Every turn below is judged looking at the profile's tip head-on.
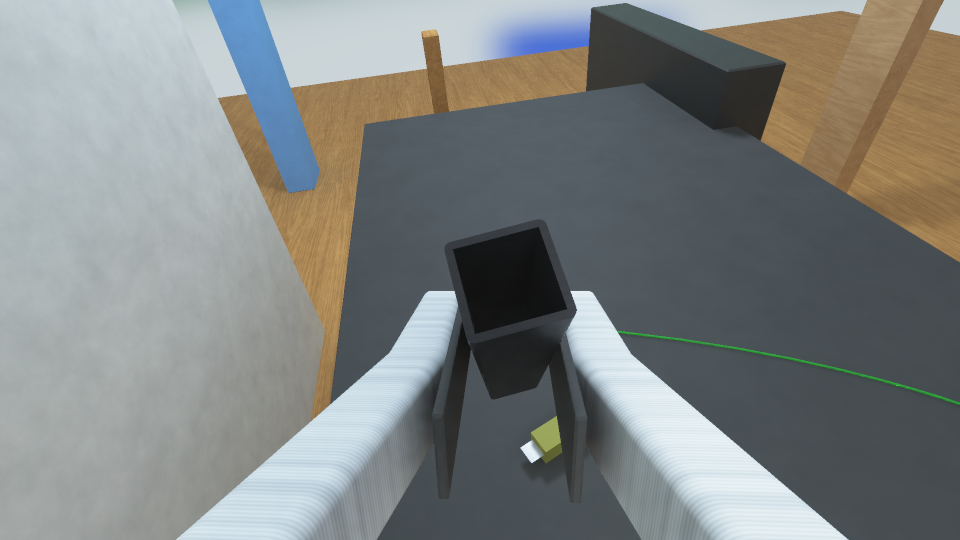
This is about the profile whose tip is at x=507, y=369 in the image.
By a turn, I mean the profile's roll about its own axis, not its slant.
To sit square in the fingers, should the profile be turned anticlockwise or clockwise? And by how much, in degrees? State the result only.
16° anticlockwise
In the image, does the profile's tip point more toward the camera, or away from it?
away
